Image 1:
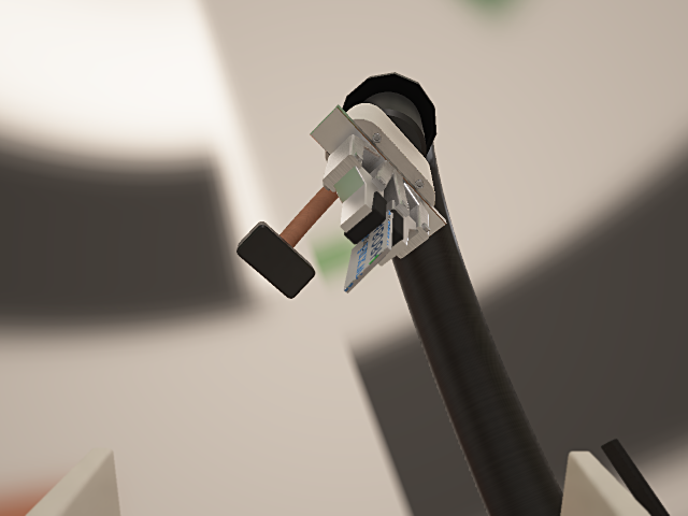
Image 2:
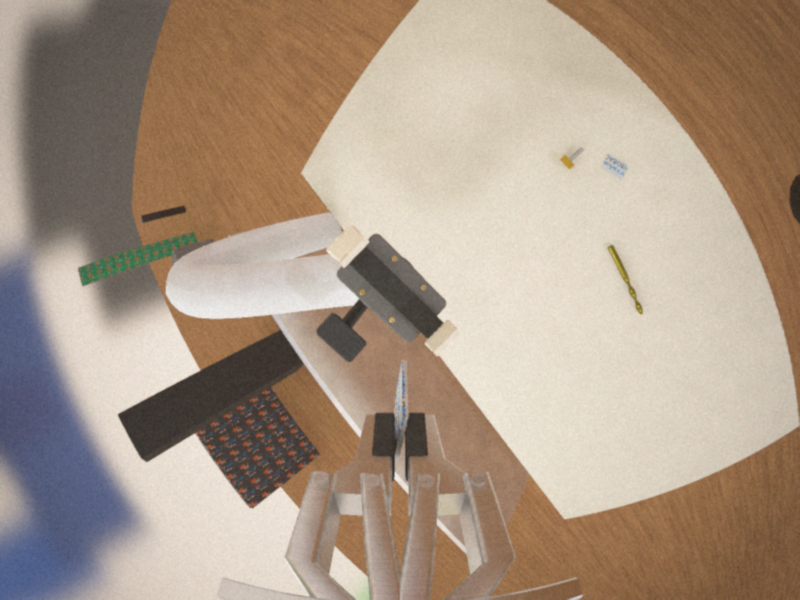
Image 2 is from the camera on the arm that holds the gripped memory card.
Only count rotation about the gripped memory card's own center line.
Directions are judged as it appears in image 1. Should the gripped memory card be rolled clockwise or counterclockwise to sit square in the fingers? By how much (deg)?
clockwise, 7°
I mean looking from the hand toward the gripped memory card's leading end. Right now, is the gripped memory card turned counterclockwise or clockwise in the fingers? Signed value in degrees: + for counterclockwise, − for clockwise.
-7
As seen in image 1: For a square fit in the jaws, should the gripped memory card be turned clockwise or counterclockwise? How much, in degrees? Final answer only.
clockwise, 7°
